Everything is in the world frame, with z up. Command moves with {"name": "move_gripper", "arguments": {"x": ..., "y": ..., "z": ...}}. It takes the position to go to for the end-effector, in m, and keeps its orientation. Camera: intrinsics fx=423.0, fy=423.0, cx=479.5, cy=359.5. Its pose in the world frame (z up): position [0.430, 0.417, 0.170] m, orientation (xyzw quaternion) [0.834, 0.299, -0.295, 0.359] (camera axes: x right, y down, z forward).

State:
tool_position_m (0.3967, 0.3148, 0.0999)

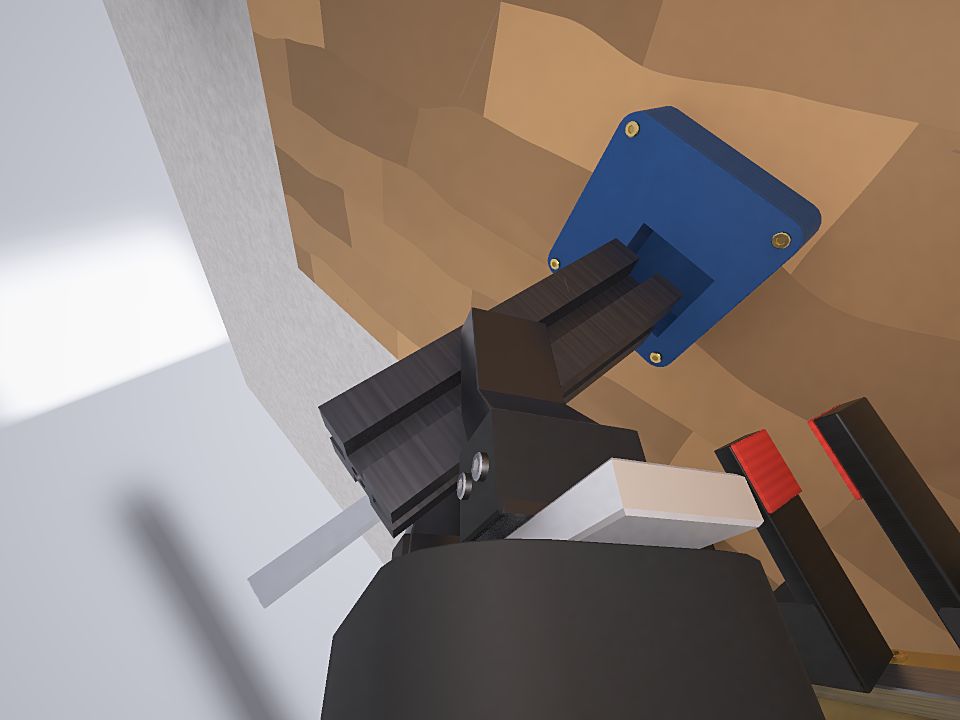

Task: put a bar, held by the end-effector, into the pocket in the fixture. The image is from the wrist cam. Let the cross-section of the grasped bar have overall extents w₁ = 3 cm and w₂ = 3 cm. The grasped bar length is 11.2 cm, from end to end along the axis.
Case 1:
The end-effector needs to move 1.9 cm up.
{"name": "move_gripper", "arguments": {"x": 0.3967, "y": 0.3148, "z": 0.1189}}
